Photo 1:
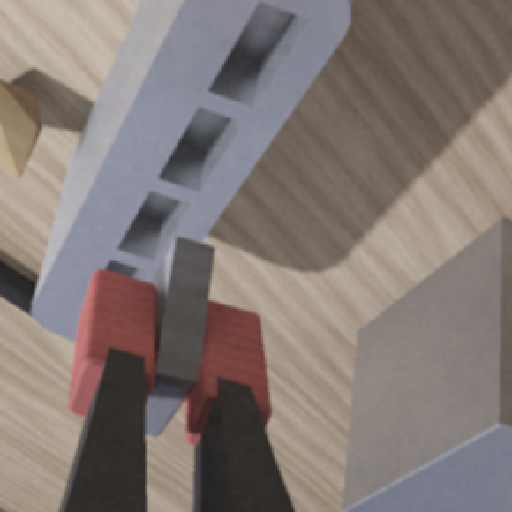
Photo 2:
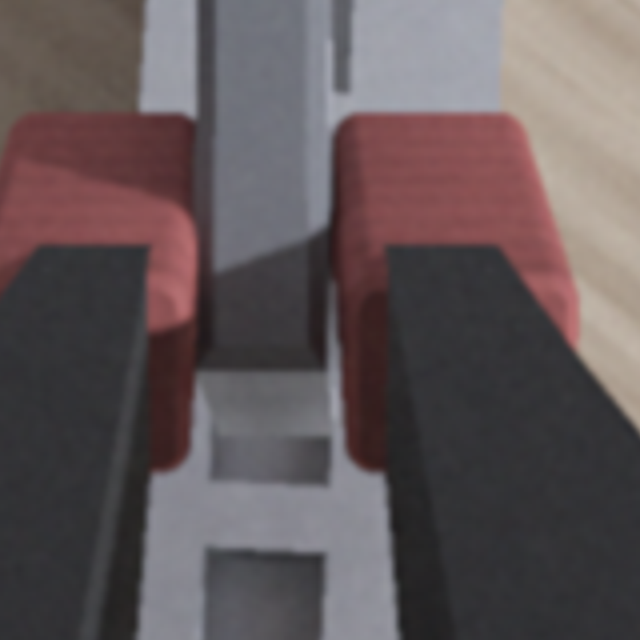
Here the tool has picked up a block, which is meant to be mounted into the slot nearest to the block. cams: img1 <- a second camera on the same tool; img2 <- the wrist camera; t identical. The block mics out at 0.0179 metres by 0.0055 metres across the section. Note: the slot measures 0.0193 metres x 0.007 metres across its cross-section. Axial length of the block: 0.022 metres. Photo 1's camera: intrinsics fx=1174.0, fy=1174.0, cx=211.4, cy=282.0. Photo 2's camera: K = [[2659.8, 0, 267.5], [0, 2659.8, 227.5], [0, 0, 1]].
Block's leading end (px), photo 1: (178, 268)
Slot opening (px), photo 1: (198, 151)
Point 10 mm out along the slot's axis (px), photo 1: (188, 204)
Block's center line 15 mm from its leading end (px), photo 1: (164, 363)
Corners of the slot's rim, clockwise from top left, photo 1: (198, 106), (243, 122), (198, 192), (157, 178)
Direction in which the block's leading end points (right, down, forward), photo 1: [0.11, -0.85, 0.52]
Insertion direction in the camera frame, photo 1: [0.14, -0.84, 0.53]
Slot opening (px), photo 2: (277, 315)
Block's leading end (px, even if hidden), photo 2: (277, 257)
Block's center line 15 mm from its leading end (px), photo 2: (266, 190)
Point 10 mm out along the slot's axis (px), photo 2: (278, 283)
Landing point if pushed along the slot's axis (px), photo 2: (275, 330)
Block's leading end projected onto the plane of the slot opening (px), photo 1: (201, 148)
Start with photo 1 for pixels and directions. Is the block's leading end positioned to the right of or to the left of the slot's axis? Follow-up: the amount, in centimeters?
0.02 cm right
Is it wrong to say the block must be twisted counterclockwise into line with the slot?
Yes
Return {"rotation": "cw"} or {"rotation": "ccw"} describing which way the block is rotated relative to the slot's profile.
{"rotation": "ccw"}
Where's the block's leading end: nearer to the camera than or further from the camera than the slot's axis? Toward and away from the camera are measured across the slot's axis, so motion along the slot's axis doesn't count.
Nearer
